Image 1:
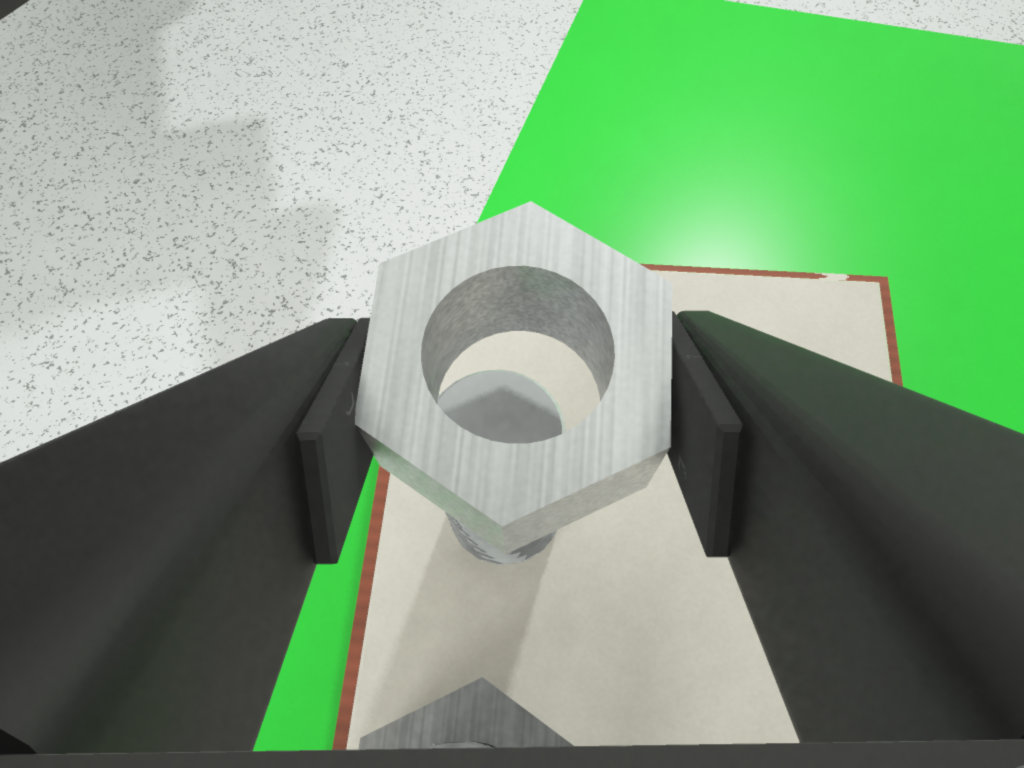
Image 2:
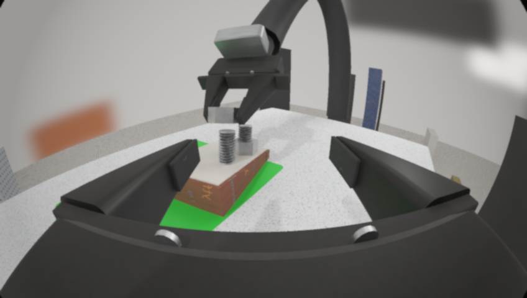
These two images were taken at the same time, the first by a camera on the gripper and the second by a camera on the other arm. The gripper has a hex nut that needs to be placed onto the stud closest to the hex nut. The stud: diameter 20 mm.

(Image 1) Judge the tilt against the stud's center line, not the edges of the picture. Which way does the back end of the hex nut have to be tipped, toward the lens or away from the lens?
Away from the lens
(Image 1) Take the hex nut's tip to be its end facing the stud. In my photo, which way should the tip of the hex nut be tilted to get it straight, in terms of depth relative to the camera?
Toward the camera
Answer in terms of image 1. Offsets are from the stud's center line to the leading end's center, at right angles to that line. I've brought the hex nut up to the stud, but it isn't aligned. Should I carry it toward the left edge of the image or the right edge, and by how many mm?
The left edge, 3 mm
